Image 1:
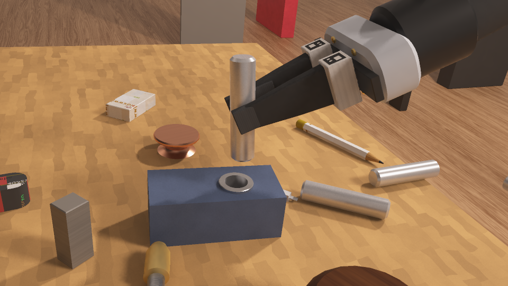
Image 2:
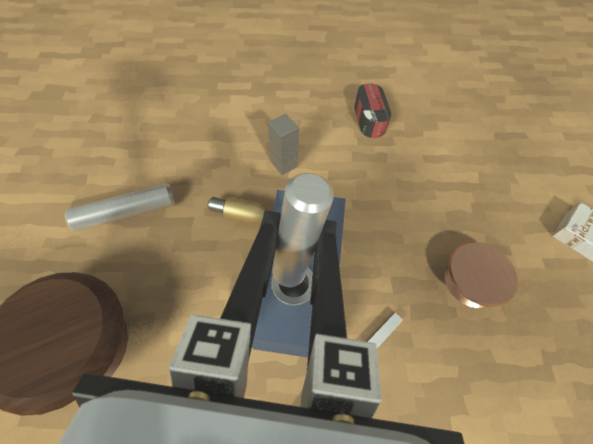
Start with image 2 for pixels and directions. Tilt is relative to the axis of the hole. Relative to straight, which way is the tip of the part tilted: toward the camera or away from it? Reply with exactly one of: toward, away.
toward

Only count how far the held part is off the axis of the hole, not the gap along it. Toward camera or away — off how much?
2.2 mm toward the camera.

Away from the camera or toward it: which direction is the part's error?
Toward the camera.

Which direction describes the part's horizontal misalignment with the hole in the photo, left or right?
Left

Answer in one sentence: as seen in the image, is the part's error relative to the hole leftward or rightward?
Its error is leftward.

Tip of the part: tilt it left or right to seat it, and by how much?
Right by 6°

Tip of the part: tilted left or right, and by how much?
Left by 6°
